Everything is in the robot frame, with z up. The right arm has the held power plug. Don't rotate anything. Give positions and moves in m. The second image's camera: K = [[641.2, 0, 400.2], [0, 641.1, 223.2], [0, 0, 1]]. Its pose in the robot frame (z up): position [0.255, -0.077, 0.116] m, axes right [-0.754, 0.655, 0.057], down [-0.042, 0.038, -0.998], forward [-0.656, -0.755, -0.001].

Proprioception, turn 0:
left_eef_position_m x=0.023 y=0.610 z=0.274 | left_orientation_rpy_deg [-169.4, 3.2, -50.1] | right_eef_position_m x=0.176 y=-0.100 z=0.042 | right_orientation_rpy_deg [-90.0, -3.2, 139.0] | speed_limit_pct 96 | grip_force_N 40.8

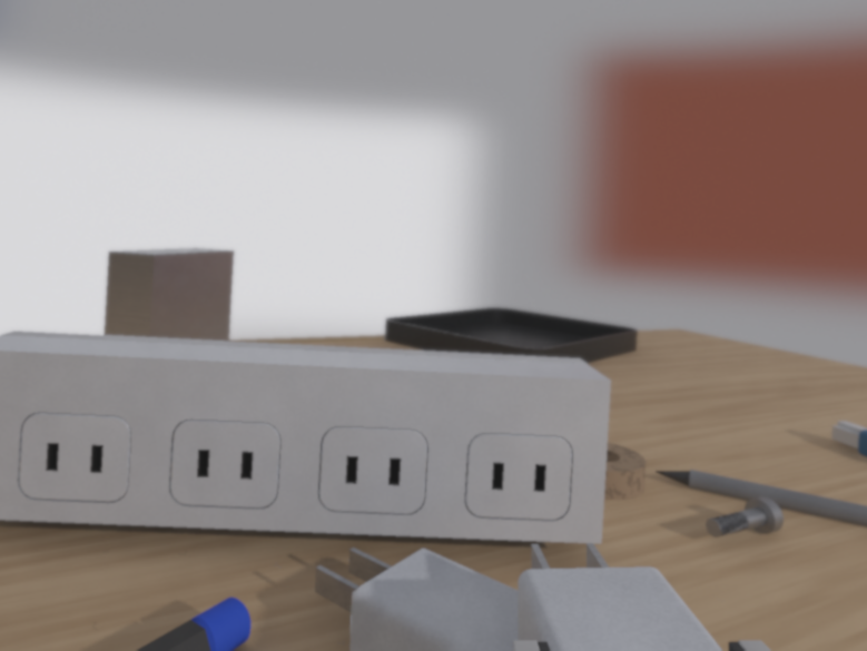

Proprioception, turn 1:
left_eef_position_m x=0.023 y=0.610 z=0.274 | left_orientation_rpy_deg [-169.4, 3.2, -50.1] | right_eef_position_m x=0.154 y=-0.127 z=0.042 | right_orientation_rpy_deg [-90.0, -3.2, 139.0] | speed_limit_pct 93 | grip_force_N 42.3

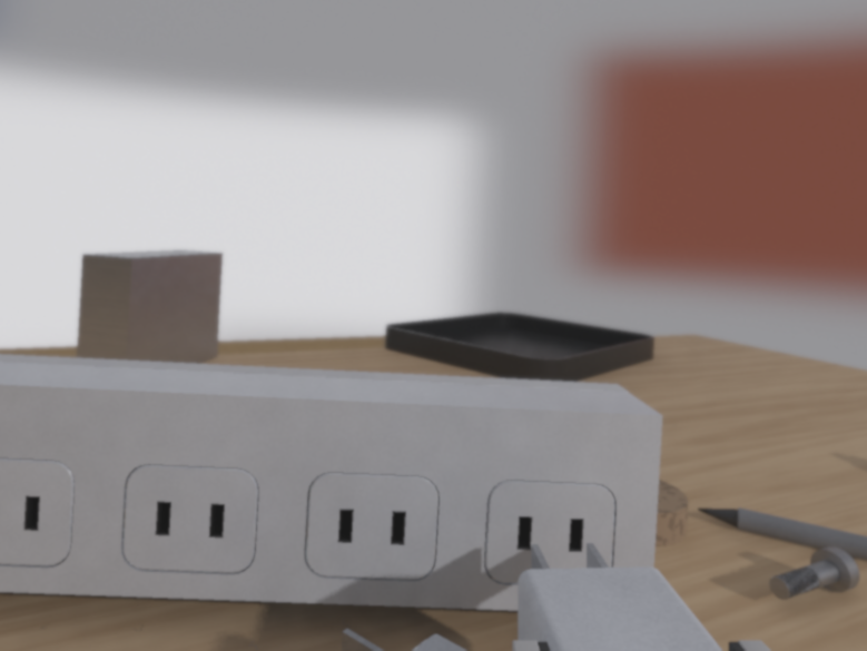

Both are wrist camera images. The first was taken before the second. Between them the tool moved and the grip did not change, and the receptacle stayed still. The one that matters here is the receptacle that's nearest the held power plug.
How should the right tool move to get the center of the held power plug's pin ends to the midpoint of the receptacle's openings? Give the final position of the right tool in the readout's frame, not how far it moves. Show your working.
Now at x=0.154 y=-0.127 z=0.042
Move by x=-0.006 y=-0.008 z=0.000
x: 0.154 - 0.006 = 0.148
y: -0.127 - 0.008 = -0.135
z: 0.042 + 0.000 = 0.042
So: x=0.148 y=-0.135 z=0.042
